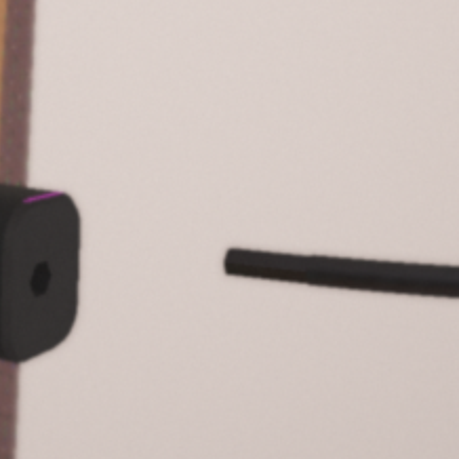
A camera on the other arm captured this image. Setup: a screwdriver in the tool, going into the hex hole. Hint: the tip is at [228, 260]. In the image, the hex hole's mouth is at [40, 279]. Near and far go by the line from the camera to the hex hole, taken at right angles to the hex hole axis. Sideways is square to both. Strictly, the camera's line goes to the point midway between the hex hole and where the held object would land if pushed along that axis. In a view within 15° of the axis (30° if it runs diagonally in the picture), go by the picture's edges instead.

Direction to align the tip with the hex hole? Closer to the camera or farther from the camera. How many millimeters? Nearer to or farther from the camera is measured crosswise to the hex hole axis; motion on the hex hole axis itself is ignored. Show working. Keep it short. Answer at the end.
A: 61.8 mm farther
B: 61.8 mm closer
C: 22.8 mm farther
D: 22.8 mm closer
Tip at [228, 260], hex hole at [40, 279]
Gap along the axis ≈ 10.4 mm
Pushed straight in, it lands at [146, 250]
Its miss has a component of 99.0 px farther from the camera
Scale that way ≈ 4.35 px/mm
Offset = 99.0 / 4.35 = 22.8 mm
So: D

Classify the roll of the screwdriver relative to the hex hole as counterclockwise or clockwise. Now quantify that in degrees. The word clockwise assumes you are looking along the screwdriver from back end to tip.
7° clockwise

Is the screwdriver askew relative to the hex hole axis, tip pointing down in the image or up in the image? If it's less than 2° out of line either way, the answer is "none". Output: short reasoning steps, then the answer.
Tip at [228, 260]
20 mm back along its center line: [398, 277]
If it were straight, that would be at [398, 277]
The difference has a component of 0.0 px up in the image
At about 9.17 px/mm, that's 0.0 / 9.17 = 0.0 mm
Its back end leans asin(0.0 / 20) = 0° that way
So: none

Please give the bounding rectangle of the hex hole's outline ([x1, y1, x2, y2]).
[30, 261, 51, 297]
